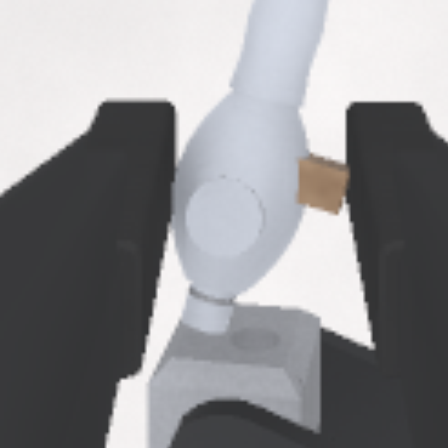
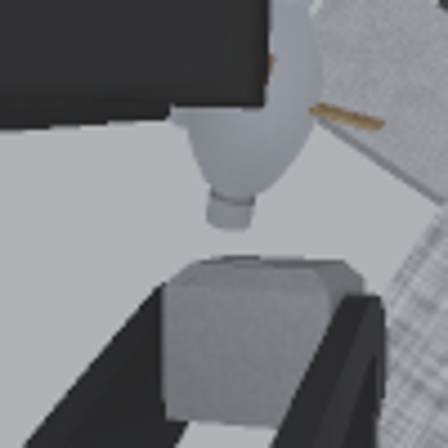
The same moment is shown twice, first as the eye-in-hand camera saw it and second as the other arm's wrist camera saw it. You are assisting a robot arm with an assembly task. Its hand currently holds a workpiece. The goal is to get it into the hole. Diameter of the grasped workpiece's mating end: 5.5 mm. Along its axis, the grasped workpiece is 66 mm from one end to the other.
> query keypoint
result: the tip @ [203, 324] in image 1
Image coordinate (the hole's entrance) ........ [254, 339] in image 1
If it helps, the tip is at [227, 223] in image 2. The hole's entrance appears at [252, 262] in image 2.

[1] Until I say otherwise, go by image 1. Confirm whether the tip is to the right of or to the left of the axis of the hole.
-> left
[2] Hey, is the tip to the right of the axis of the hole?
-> no
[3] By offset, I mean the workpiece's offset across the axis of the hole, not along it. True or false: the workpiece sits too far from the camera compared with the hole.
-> False
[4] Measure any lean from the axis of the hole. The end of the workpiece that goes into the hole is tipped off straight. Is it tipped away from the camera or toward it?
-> toward
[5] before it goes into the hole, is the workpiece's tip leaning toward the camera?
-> yes
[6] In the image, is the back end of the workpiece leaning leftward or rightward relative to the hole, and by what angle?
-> Rightward, 15.4°
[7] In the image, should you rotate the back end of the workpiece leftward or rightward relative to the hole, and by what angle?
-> Leftward, 15.4°
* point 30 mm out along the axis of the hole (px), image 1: [256, 95]
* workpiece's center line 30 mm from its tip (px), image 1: [272, 70]
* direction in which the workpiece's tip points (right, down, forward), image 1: [-0.26, 0.96, -0.05]
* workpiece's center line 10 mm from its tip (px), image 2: [243, 141]
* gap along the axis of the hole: 0.0040 m
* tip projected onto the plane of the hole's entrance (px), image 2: [226, 257]
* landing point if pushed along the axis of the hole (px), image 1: [203, 356]
